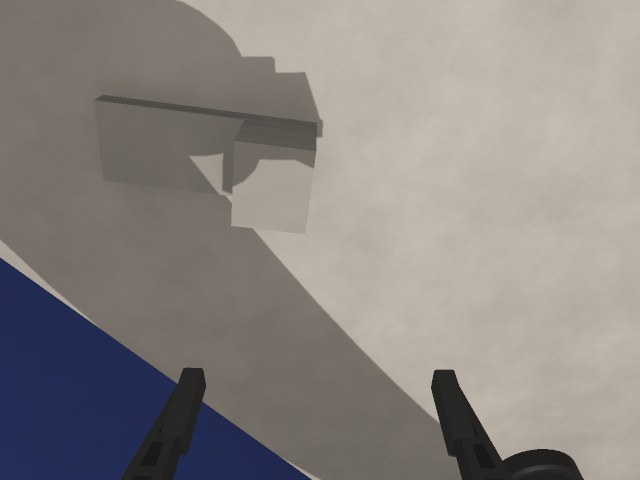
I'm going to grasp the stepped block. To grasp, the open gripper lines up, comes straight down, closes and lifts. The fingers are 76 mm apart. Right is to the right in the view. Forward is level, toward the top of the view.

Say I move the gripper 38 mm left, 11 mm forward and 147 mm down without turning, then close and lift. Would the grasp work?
Yes.
